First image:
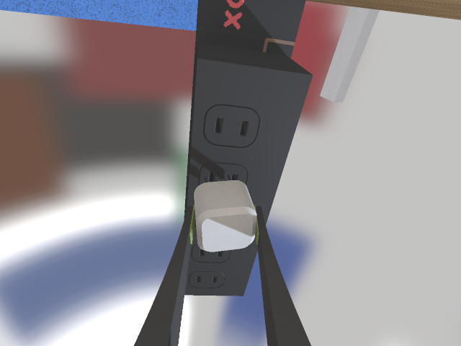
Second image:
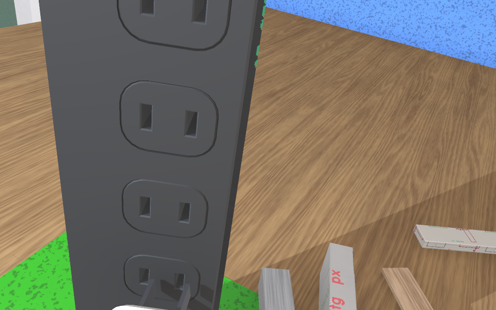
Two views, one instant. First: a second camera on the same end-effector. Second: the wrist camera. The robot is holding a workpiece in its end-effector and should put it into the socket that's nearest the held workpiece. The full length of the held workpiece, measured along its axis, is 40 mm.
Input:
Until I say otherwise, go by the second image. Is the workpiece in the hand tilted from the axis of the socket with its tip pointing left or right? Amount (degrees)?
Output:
Right, 5°
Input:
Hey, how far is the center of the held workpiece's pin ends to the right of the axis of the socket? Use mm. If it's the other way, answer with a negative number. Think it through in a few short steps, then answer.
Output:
Tip at [171, 286], socket at [161, 279]
Gap along the axis ≈ 2.2 mm
Pushed straight in, it lands at [172, 282]
Its miss has a component of 10.9 px right
Scale that way ≈ 2.79 px/mm
Offset = 10.9 / 2.79 = 3.9 mm
Answer: 3.9
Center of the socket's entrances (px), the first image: [223, 179]
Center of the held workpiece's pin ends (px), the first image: [216, 180]
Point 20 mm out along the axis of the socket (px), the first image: [224, 202]
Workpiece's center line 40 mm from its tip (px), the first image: [227, 233]
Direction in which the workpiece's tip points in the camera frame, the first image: [-0.16, -0.54, 0.82]
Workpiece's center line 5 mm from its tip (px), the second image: [166, 298]
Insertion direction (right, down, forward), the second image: [0.06, -0.52, 0.85]
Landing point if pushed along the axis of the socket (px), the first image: [216, 177]
